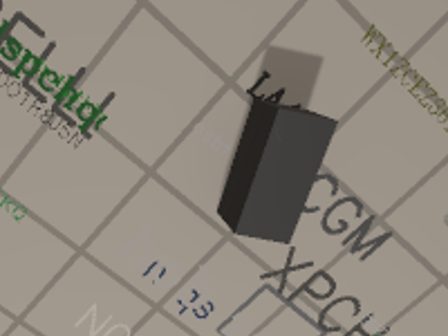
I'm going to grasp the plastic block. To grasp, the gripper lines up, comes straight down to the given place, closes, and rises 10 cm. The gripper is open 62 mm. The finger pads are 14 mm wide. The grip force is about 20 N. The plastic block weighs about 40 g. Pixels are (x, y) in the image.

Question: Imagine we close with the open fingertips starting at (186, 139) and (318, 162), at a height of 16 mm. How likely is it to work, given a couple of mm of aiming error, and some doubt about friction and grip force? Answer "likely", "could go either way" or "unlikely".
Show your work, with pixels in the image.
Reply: Way in: clear.
The fingers overlap it by 14 mm from their tips.
Width at the pads: 26 mm
Once gripped, the pads press on it head-on.
Weight: about 40 g
Center of mass: (271, 170), 7 mm horizontally from the middle of where it's gripped
The pads can hold that.
Answer: likely
